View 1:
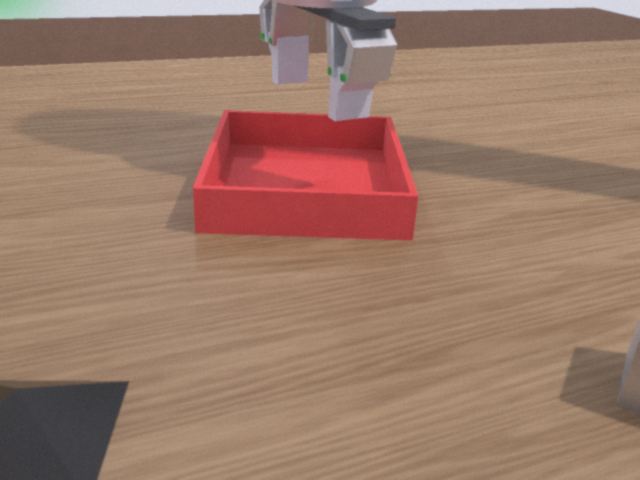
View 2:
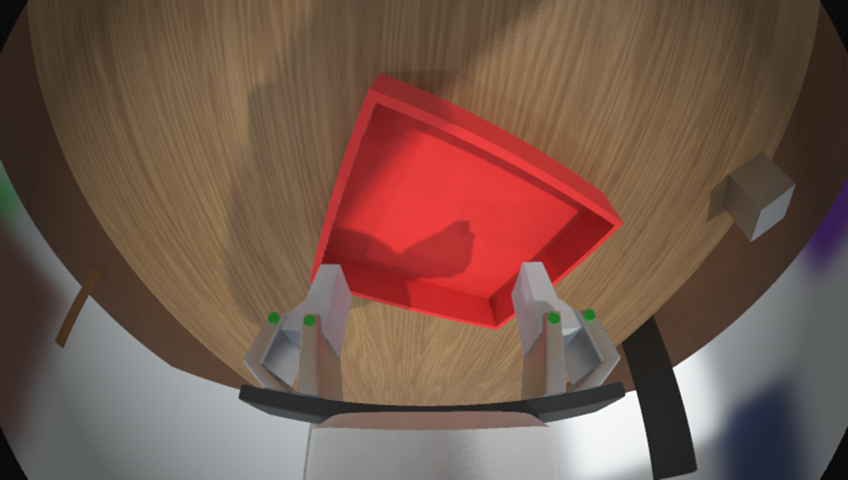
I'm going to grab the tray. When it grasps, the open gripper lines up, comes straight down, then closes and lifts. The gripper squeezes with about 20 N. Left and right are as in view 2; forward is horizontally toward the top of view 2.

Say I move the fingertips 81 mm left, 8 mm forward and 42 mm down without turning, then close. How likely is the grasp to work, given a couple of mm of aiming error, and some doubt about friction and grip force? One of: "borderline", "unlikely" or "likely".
borderline

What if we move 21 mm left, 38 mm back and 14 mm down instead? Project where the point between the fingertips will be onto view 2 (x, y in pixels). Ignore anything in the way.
(392, 301)

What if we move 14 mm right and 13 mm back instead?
(460, 298)

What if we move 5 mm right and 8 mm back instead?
(442, 292)

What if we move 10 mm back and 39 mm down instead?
(430, 235)
